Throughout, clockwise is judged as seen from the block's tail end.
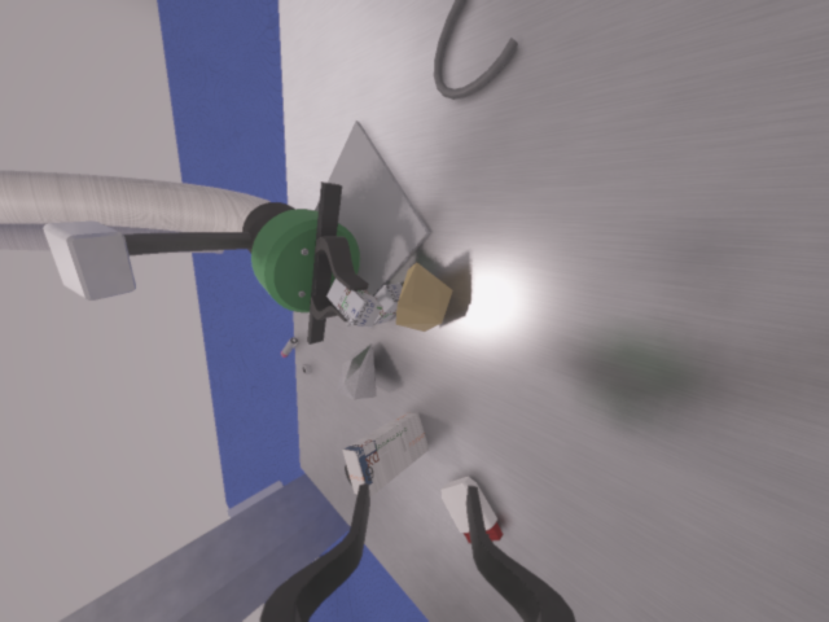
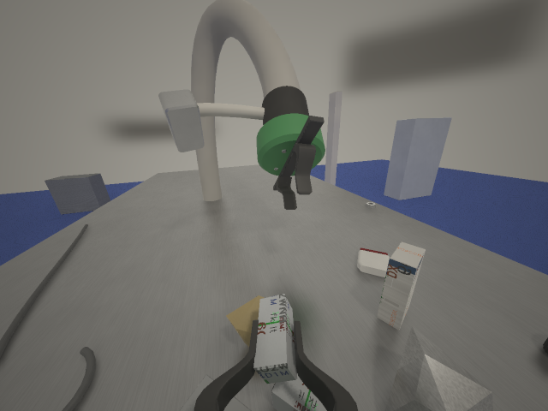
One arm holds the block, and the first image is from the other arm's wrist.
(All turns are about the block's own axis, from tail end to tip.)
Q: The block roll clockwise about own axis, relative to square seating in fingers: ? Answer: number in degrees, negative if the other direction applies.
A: -20
